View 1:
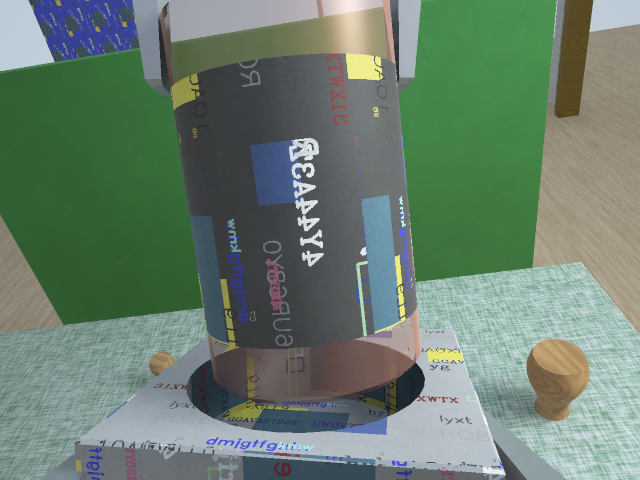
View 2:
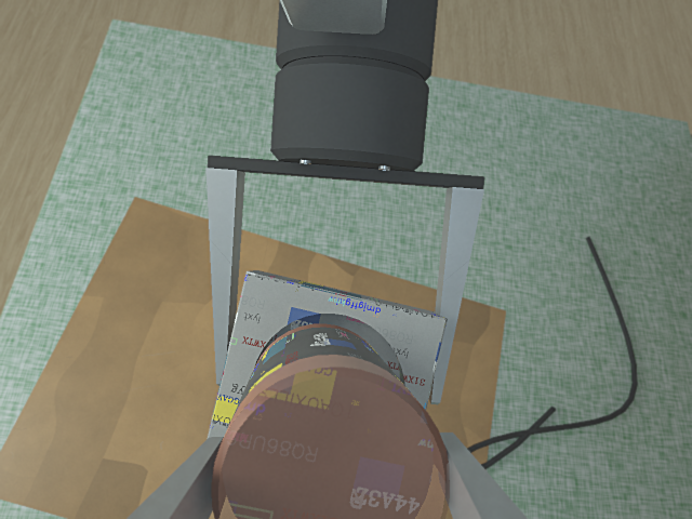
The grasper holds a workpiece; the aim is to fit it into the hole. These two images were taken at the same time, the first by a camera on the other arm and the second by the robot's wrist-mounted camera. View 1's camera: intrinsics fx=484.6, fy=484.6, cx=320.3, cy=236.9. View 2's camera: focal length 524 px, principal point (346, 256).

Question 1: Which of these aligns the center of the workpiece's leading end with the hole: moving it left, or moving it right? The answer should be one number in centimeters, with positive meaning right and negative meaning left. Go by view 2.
+0.34
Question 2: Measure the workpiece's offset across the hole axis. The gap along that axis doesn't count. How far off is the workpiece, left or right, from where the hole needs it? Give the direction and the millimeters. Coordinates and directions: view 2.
3.4 mm left
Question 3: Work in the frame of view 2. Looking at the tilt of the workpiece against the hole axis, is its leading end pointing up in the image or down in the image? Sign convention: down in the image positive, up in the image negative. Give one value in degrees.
+1
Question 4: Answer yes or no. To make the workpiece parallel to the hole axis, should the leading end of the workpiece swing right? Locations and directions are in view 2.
Yes
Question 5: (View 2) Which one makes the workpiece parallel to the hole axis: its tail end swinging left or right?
Left
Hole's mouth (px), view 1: (306, 373)
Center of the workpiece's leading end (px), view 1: (317, 358)
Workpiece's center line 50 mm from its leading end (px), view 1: (297, 188)
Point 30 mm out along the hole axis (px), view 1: (303, 272)
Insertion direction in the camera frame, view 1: [0.02, 0.99, 0.11]
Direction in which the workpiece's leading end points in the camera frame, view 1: [0.11, 0.99, 0.13]
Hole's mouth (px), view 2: (327, 390)
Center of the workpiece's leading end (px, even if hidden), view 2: (319, 392)
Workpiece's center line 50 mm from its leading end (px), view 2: (324, 429)
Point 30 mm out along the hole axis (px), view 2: (324, 410)
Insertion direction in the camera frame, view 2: [0.00, 0.00, 1.00]
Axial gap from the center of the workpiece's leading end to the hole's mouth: 0.43 cm
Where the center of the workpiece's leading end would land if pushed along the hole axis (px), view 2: (320, 389)
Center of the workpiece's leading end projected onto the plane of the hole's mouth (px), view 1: (318, 373)
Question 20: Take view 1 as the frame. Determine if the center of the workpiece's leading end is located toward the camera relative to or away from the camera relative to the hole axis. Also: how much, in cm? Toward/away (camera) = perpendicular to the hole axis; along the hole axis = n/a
Toward, 0.01 cm
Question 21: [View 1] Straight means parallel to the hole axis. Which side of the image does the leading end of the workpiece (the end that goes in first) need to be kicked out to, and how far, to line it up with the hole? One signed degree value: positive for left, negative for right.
5°
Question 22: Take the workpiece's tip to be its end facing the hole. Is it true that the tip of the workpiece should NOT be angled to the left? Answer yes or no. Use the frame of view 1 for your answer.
no
